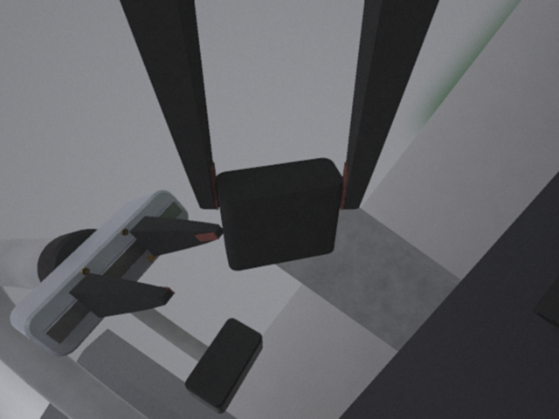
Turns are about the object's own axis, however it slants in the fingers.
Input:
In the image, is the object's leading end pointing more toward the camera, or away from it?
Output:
Away

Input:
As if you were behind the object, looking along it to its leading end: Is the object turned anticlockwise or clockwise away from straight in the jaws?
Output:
Anticlockwise

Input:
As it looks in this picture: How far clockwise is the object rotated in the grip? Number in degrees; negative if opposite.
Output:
-14

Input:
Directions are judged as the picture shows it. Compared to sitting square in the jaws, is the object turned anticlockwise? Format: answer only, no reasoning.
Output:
Yes

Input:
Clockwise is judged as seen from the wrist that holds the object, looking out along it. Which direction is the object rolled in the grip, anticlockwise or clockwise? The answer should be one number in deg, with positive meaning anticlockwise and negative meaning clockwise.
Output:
14
